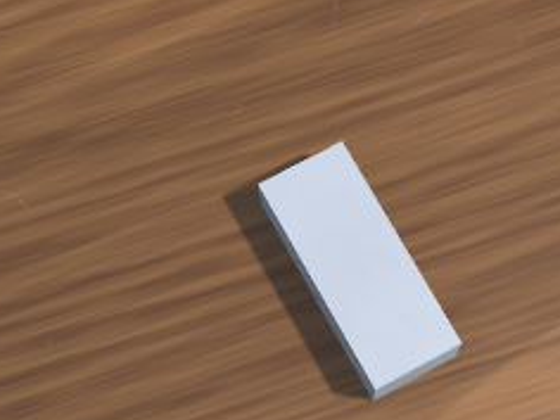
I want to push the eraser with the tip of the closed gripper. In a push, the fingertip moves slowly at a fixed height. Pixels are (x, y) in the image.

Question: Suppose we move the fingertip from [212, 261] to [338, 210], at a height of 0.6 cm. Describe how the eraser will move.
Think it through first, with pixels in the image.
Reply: In the image, it goes mostly right.
The center of mass is at [357, 271].
The push's line passes above the center of mass.
Pushing right, above the center of mass, turns it clockwise.
Answer: It slides, and turns clockwise by about 50° (seen from above).
